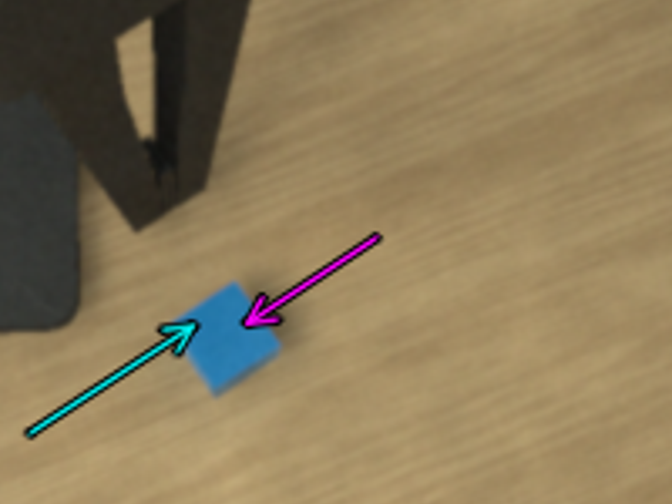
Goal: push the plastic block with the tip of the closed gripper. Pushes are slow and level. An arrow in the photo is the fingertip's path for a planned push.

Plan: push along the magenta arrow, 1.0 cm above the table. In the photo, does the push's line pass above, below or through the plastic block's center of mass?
Through it

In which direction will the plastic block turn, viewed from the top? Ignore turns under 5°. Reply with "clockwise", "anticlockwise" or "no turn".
no turn
